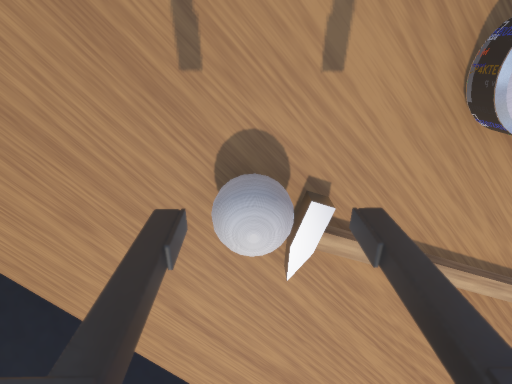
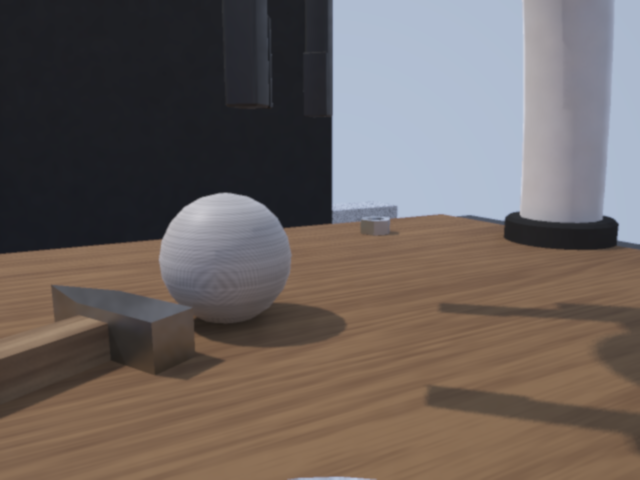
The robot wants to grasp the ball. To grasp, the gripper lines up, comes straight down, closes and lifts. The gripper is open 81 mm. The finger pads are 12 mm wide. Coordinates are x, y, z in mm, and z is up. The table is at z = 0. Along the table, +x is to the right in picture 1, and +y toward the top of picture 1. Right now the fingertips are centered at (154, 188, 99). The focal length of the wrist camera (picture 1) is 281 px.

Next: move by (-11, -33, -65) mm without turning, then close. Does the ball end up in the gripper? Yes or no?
Yes

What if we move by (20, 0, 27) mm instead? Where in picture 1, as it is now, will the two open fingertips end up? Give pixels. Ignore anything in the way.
(223, 251) and (420, 249)

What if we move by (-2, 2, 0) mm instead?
(182, 216) and (347, 214)

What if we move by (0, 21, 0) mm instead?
(182, 178) and (356, 177)

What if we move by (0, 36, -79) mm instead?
(204, 115) and (320, 116)
